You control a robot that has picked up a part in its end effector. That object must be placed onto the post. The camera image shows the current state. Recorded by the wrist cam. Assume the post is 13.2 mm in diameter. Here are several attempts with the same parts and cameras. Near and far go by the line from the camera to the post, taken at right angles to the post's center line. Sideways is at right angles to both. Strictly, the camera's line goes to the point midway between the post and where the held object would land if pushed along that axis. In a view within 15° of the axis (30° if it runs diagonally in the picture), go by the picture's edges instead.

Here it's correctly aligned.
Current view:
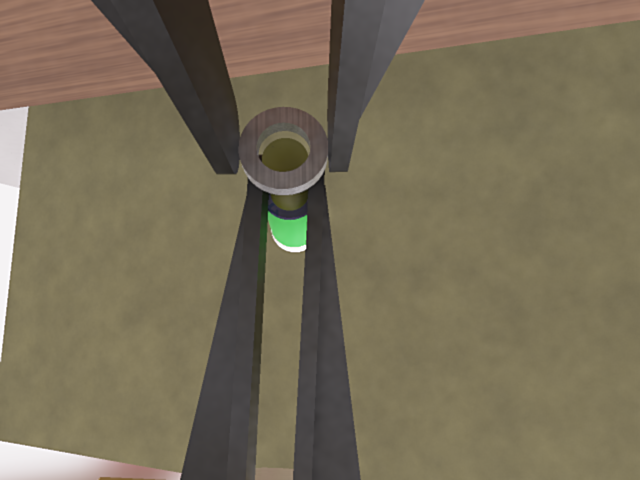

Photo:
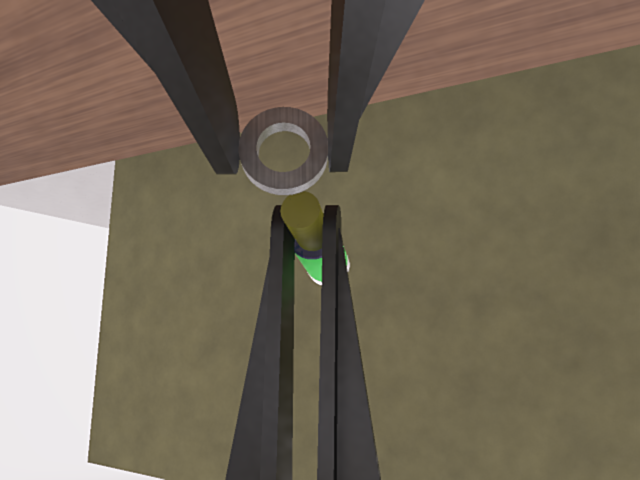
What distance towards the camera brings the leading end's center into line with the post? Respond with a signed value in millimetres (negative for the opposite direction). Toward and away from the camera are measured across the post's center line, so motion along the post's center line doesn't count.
4
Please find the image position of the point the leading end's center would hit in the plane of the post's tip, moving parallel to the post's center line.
[303, 195]

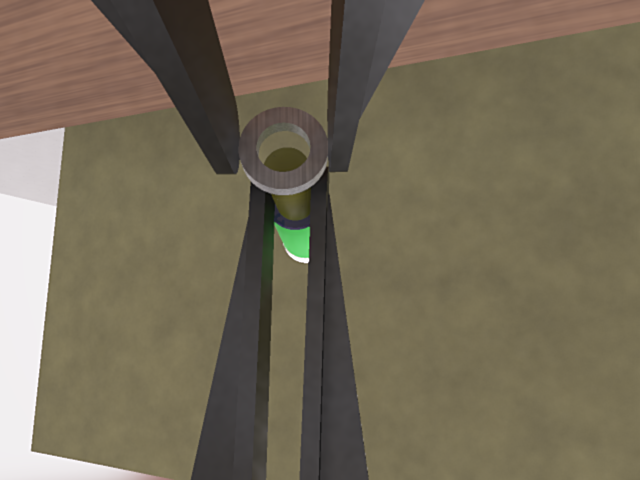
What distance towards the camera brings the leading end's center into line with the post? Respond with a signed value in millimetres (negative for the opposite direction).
3
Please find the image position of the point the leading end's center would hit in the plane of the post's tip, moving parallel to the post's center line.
[286, 159]

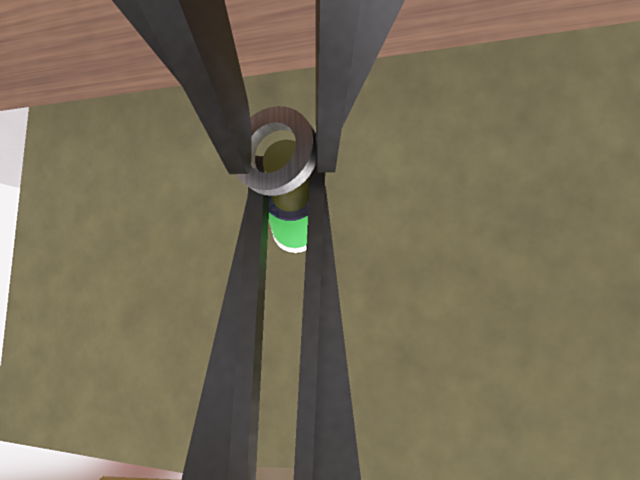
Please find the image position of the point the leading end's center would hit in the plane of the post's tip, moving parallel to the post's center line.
[279, 160]
